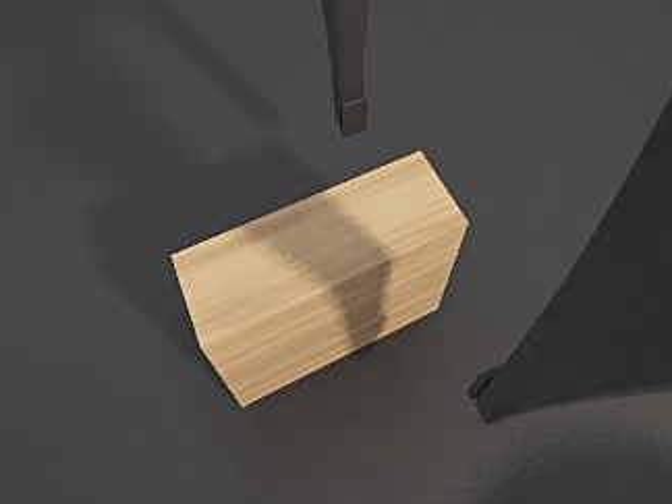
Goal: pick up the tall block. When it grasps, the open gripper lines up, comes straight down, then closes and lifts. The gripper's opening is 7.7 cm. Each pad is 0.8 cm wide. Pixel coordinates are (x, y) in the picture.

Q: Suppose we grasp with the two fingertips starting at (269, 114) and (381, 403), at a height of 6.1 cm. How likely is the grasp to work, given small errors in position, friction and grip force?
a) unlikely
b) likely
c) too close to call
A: c
